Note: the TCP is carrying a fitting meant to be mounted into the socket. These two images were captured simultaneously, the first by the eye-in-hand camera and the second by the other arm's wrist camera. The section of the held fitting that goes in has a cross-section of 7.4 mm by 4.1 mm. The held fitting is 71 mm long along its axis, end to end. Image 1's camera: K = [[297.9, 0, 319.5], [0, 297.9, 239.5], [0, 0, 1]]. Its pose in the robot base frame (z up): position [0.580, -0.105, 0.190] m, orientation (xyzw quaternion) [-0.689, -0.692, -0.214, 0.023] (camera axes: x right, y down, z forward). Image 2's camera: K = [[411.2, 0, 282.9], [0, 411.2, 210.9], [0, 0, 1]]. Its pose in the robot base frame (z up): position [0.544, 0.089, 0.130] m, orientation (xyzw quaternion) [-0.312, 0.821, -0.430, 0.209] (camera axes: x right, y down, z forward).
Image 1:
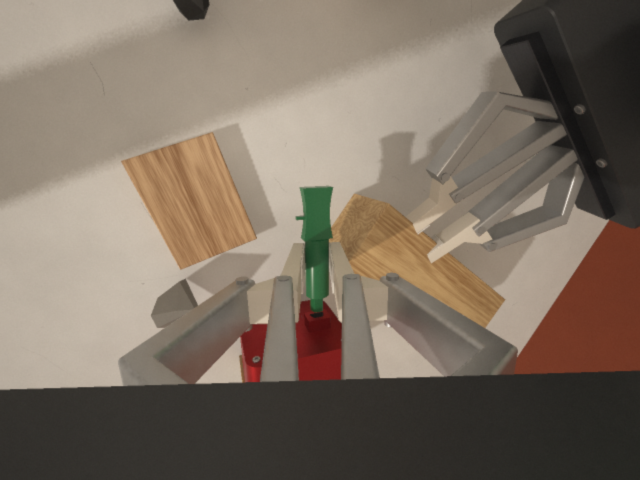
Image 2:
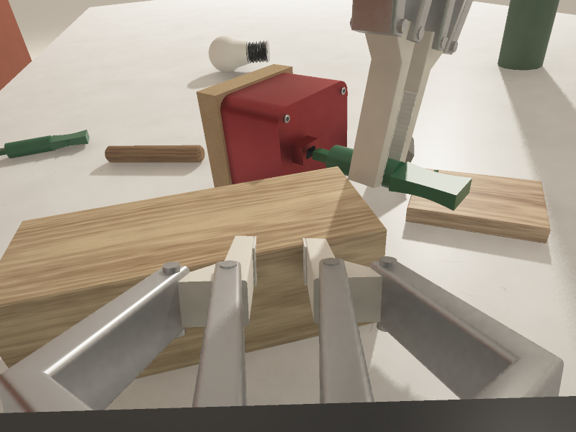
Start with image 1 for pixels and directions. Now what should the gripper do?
It's lined up and straight, so push it straight in.
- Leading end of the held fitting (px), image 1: x=317, y=310
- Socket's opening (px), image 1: x=317, y=315
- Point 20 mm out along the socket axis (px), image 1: x=316, y=283
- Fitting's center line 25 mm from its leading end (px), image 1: x=317, y=270
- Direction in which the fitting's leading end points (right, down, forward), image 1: [0.01, 0.96, 0.28]
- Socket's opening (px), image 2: x=311, y=152
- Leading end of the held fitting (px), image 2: x=316, y=153
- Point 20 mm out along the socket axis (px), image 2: x=345, y=161
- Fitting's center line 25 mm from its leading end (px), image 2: x=360, y=165
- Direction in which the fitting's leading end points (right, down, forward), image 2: [-0.76, -0.31, 0.57]
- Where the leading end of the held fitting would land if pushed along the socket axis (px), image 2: x=311, y=151
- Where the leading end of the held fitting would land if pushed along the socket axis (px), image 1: x=317, y=315
